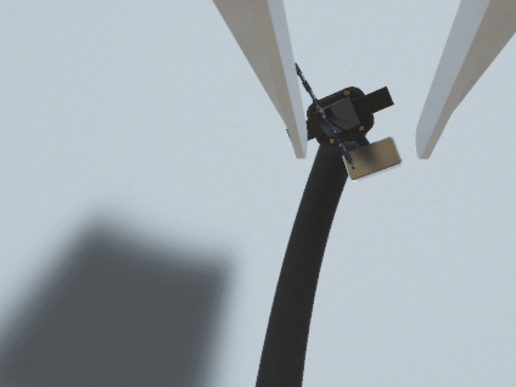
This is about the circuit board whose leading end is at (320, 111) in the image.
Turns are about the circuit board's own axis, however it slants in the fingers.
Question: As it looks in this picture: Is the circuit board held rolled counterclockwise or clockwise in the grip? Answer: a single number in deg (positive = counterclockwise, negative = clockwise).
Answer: 7
